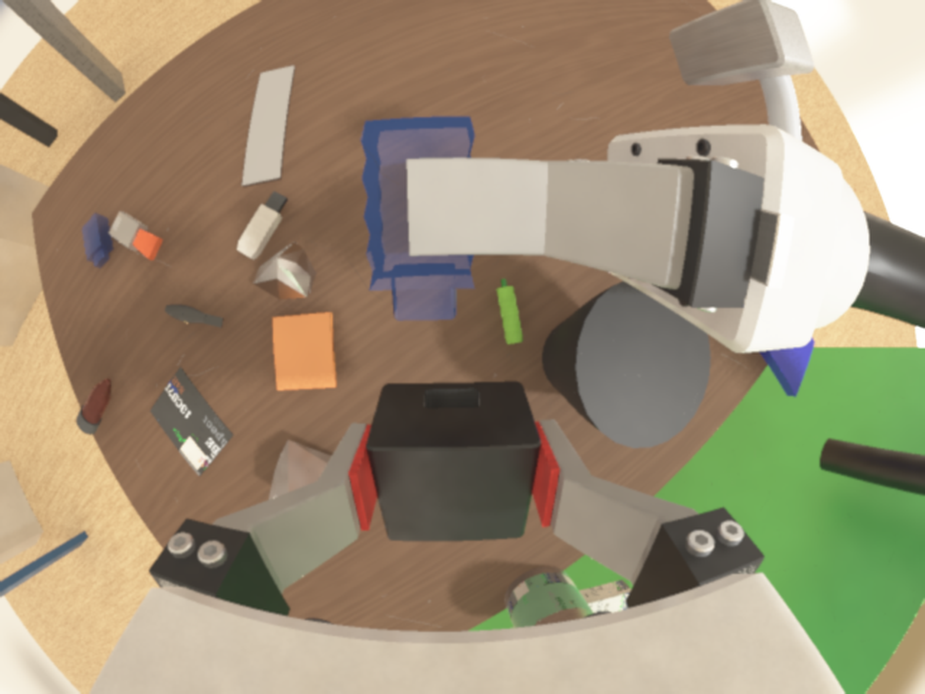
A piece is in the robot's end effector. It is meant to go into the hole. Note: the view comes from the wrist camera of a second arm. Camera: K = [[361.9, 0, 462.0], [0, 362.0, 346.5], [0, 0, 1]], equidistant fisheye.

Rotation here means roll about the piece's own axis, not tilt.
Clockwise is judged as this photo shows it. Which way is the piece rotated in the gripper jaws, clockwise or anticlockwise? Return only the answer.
Clockwise
